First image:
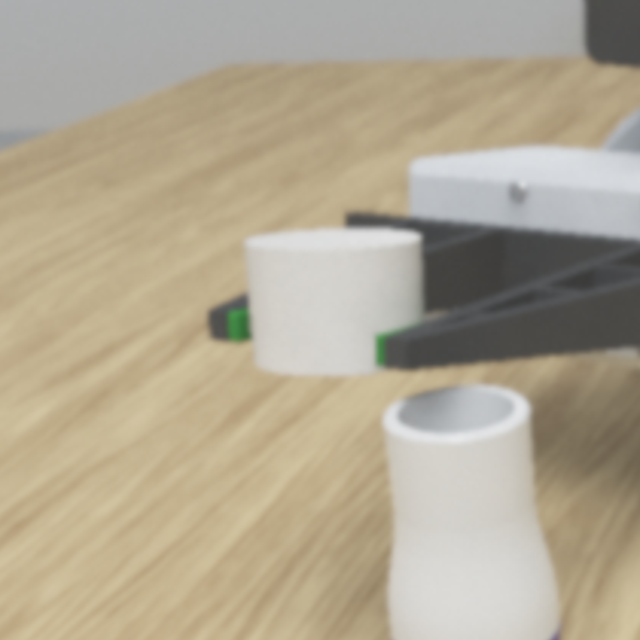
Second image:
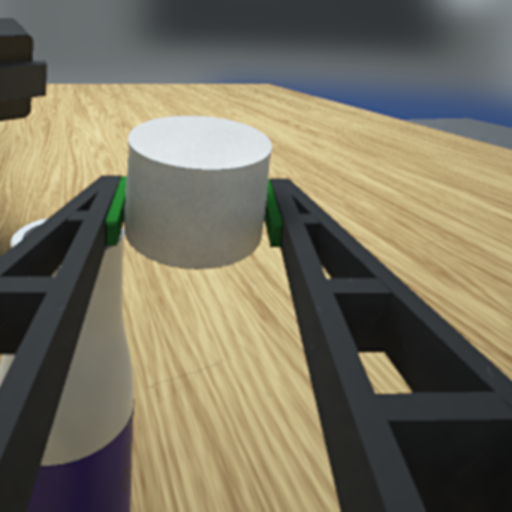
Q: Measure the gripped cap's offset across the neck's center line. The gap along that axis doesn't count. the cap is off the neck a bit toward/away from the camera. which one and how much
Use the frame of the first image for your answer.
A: away, 21.2 mm

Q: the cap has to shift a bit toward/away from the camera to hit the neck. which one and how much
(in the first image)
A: toward, 21.2 mm

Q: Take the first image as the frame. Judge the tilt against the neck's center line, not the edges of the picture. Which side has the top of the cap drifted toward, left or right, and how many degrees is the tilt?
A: Right, 3.6°

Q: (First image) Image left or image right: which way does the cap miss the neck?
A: Image left

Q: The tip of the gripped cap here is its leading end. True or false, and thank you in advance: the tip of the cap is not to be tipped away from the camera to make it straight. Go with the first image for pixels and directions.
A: False

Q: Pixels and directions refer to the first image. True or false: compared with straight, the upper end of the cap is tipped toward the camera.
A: False

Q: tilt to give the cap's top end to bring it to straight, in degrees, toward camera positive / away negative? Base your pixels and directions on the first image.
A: +8.3°
